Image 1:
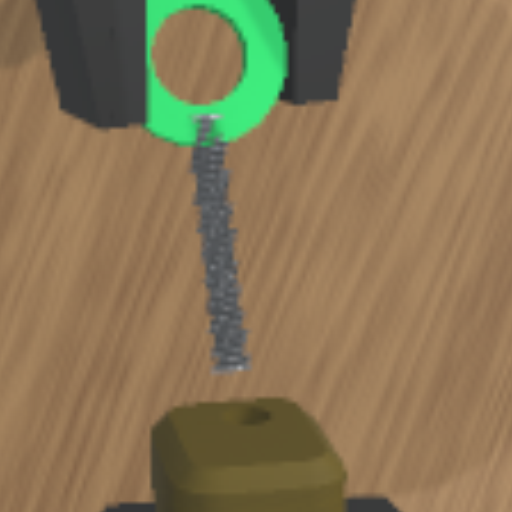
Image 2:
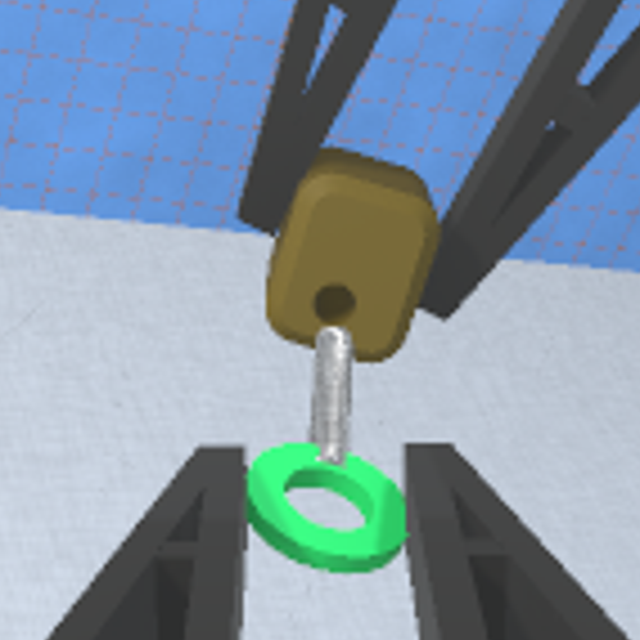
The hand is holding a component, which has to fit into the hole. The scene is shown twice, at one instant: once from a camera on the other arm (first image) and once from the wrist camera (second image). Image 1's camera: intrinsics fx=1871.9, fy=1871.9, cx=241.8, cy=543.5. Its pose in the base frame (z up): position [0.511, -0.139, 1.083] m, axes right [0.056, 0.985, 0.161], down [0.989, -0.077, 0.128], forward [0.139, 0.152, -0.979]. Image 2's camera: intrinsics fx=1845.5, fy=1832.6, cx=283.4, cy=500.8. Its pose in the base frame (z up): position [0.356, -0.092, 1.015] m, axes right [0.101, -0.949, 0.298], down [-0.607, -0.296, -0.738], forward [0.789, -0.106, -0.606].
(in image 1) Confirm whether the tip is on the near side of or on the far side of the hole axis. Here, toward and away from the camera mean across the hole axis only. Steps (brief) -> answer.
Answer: Image 1: tip at [231, 370], hole at [246, 415]
Image 2: tip at [334, 340], hole at [334, 304]
Let g be the gap along the axis, d the offset away from image 1's camera, and s the offset to the right in image 1
s ≈ -1.4 mm
In image 1 it looks 4.2 mm out along the axis: 0.93 g + 0.37 d = 4.2
In image 2 it looks 3.8 mm out along the axis: 0.25 g + 0.81 d - 0.53 s = 3.8
Solving: g = 3.4 mm, d = 2.7 mm
Answer: far side
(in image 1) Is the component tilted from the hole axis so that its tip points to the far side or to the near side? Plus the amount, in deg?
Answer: near side, 17°
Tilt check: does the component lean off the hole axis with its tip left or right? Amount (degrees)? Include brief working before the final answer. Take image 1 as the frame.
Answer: Tip at [231, 370]
30 mm back along its center line: [195, 38]
If it were straight, that would be at [229, 39]
The difference has a component of 34.9 px left
At about 11.4 px/mm, that's 34.9 / 11.4 = 3.1 mm
Its tail end leans asin(3.1 / 30) = 6° that way, so its tip points right
Answer: right, 6°
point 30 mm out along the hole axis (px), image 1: [245, 86]
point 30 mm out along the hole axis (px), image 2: [341, 387]
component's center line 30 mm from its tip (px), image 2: [325, 518]
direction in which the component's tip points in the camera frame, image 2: [0.05, -0.62, 0.78]
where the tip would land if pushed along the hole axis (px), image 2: [333, 332]
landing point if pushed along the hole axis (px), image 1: [231, 405]
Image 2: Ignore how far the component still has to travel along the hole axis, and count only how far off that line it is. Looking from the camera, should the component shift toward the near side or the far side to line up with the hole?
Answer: Near side
